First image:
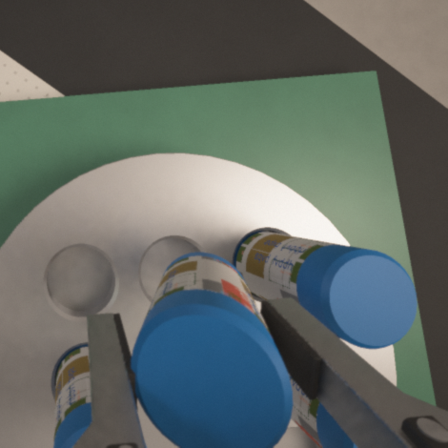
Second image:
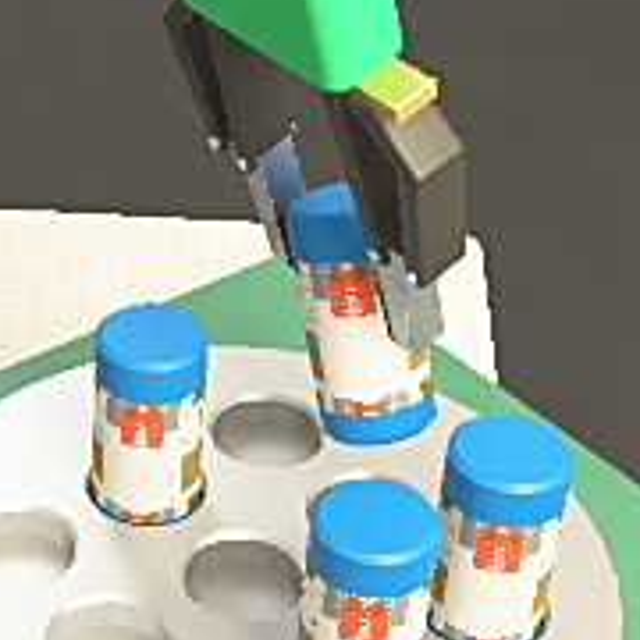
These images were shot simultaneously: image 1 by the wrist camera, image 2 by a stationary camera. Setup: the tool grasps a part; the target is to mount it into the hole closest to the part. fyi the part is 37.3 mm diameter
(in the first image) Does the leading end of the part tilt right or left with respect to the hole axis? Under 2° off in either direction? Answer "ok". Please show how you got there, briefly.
Leading end at (203, 292)
50 mm back along its center line: (204, 337)
If it were straight, that would be at (267, 337)
The difference has a component of 57.8 px left
At about 3.15 px/mm, that's 57.8 / 3.15 = 18.3 mm
Its tail end leans asin(18.3 / 50) = 21° that way, so its leading end points right
Answer: Right

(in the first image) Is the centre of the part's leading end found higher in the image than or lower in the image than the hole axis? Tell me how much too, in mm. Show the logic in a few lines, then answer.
Leading end at (203, 292), hole at (175, 273)
Gap along the axis ≈ 38.3 mm
Pushed straight in, it lands at (175, 273)
Its miss has a component of 0.1 px down in the image
Scale that way ≈ 1.81 px/mm
Offset = 0.1 / 1.81 = 0.1 mm
Answer: Lower, 0.1 mm

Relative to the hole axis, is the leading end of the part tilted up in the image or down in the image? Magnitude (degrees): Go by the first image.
Up, 1°
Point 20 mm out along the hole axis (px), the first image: (188, 282)
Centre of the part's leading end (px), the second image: (380, 425)
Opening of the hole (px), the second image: (368, 512)
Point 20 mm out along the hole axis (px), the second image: (374, 467)
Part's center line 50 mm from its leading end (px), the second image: (356, 282)
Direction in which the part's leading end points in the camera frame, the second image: [0.22, 0.93, 0.31]
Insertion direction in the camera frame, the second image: [0.03, 0.80, 0.61]
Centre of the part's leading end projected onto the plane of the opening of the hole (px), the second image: (368, 512)
